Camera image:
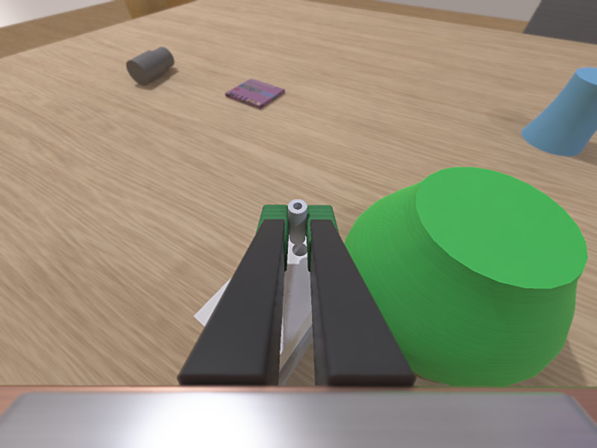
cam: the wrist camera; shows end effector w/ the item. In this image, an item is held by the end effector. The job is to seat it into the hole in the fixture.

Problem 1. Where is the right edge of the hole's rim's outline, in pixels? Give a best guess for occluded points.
(307, 249)

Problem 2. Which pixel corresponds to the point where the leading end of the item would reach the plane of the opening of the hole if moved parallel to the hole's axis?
(297, 250)

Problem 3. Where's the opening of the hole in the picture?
(300, 249)

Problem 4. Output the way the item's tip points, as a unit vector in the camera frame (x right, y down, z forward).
[-0.01, 0.60, 0.80]

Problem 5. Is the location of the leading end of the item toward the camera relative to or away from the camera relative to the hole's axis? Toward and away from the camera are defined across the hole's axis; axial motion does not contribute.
toward

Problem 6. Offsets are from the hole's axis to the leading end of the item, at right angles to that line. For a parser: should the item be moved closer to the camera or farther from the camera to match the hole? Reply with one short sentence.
It should be moved farther from the camera.

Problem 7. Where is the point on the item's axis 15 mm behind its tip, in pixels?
(297, 213)

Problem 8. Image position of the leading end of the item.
(297, 237)

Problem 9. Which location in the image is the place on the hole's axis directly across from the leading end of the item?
(300, 236)

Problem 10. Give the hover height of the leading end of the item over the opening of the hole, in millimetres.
9.8 mm

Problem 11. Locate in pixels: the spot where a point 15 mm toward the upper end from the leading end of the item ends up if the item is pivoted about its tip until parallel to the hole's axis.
(297, 213)

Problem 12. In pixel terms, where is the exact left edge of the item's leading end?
(289, 237)
